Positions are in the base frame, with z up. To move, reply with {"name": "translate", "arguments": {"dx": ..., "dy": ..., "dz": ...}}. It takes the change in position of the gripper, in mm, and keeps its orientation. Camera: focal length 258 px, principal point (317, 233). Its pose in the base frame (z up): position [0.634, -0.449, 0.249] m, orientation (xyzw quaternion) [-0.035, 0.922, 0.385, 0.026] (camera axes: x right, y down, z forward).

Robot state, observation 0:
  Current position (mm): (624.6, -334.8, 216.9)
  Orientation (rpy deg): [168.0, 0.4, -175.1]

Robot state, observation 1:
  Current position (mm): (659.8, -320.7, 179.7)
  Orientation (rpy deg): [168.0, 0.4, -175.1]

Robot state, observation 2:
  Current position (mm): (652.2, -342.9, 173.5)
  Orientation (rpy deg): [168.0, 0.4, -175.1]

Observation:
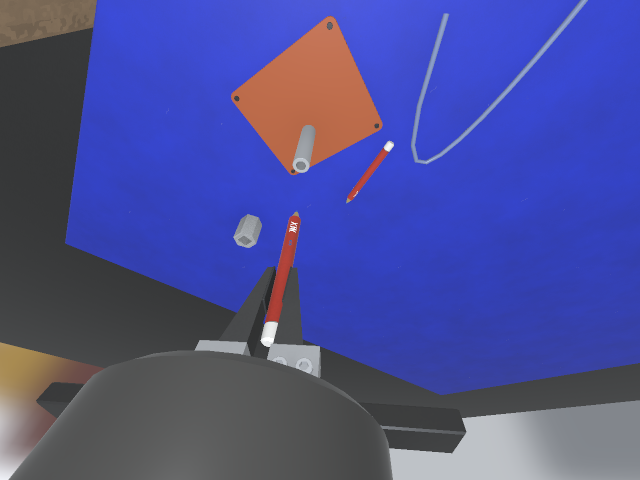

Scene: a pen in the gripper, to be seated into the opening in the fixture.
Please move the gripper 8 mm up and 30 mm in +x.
{"name": "translate", "arguments": {"dx": 30.0, "dy": 0.0, "dz": 8.0}}
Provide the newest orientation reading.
[168.0, 0.4, -175.1]
